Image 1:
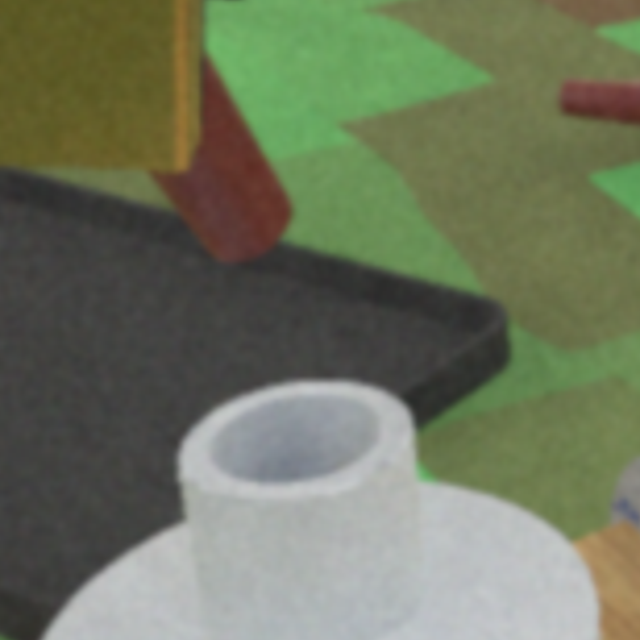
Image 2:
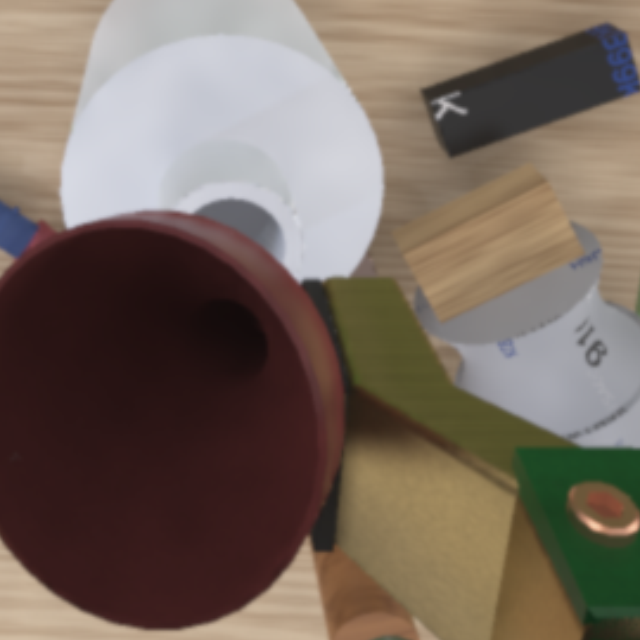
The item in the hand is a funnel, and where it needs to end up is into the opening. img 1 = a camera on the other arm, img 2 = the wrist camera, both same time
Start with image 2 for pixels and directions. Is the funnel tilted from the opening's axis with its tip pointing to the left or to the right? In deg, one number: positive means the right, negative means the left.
16.0
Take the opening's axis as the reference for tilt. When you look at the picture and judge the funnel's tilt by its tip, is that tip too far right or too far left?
The tip is too far right.
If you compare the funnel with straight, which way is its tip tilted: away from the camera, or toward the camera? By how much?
Away from the camera, 22.1 degrees
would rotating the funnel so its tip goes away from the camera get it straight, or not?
no
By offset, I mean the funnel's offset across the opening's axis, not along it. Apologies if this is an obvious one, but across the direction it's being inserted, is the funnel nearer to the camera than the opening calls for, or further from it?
nearer
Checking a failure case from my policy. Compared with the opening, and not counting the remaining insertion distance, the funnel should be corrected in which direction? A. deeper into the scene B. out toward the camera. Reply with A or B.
A
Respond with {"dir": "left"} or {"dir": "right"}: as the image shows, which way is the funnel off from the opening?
{"dir": "right"}
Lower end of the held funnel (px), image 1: [250, 225]
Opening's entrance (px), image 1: [296, 437]
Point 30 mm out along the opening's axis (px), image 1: [269, 199]
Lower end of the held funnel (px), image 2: [274, 304]
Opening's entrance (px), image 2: [230, 249]
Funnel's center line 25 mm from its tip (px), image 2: [231, 338]
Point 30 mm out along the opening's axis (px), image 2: [245, 339]
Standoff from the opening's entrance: 24.9 mm
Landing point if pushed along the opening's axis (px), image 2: [258, 233]
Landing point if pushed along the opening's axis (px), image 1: [273, 418]
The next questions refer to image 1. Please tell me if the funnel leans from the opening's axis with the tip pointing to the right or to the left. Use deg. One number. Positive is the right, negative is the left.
20.2
